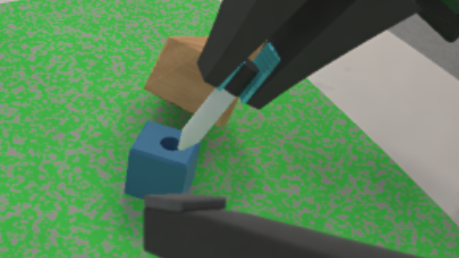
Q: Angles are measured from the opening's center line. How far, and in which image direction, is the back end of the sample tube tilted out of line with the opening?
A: 27° to the right

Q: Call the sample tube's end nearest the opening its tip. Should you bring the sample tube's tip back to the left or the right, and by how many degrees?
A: The right, 27°

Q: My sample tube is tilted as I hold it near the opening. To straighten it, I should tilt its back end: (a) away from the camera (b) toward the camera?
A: b

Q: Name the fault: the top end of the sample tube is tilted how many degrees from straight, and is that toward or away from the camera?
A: 11 degrees away from the camera

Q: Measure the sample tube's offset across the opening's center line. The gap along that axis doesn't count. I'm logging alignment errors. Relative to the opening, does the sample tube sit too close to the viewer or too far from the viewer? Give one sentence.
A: It sits too close to the viewer.

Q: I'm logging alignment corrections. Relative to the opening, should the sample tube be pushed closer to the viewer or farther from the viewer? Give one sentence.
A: It should be pushed farther from the viewer.

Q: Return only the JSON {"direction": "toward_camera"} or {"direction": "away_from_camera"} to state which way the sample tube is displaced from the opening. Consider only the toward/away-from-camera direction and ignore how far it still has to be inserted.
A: {"direction": "toward_camera"}

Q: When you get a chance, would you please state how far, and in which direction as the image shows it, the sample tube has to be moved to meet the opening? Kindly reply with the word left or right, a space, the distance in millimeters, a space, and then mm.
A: left 3.9 mm

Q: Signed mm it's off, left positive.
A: -3.9 mm
